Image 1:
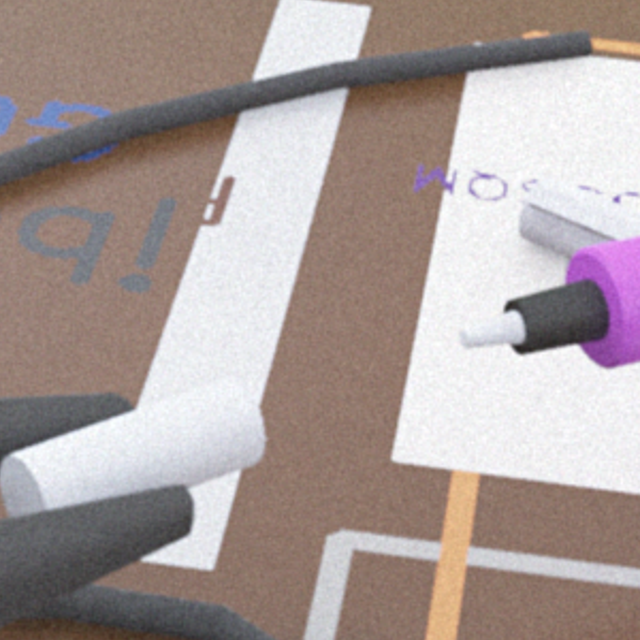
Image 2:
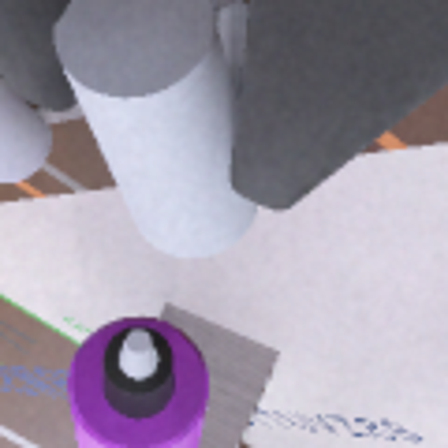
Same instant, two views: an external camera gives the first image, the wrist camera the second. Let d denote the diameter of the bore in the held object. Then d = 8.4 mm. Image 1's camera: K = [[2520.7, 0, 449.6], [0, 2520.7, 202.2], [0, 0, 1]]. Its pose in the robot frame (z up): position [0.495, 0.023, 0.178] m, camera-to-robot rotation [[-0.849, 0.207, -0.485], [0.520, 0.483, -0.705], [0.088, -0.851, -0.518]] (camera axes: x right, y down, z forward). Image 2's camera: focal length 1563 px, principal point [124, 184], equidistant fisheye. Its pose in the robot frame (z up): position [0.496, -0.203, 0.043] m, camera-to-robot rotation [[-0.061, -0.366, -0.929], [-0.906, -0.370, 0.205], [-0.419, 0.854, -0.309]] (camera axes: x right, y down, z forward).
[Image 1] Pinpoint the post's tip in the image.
[463, 339]
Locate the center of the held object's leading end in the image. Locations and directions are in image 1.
[240, 421]
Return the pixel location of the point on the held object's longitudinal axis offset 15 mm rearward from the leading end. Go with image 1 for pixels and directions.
[130, 461]
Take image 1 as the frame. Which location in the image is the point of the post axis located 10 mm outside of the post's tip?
[388, 357]
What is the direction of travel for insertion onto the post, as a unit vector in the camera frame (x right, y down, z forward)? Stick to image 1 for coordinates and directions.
[0.88, -0.18, 0.44]
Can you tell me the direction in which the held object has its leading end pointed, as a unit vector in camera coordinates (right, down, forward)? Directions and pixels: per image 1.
[0.78, -0.25, 0.58]
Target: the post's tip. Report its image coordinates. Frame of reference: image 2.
[138, 341]
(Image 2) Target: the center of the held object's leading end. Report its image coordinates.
[195, 199]
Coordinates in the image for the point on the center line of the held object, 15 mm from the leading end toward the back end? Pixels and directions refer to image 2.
[166, 118]
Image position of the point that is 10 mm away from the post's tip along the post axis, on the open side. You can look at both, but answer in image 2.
[138, 314]
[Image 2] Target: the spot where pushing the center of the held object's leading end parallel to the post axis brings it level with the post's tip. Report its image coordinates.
[186, 294]
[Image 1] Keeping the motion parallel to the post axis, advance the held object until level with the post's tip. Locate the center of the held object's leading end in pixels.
[450, 371]
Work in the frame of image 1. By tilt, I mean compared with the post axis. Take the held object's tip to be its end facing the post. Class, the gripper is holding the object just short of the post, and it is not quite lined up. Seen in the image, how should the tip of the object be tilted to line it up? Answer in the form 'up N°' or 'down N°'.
down 6°
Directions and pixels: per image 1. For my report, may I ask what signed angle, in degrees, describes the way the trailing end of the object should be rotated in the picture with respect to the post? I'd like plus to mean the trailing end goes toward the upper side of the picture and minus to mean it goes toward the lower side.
+6°
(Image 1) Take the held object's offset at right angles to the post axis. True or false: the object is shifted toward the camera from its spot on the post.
False
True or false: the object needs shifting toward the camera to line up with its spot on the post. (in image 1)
True
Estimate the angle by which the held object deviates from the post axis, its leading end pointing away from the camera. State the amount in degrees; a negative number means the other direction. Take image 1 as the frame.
9
